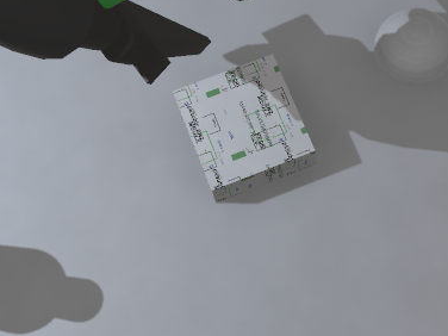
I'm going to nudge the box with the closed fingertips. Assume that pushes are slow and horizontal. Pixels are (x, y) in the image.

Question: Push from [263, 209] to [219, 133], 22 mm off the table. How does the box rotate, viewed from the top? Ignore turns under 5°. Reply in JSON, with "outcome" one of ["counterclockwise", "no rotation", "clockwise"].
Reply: {"outcome": "clockwise"}
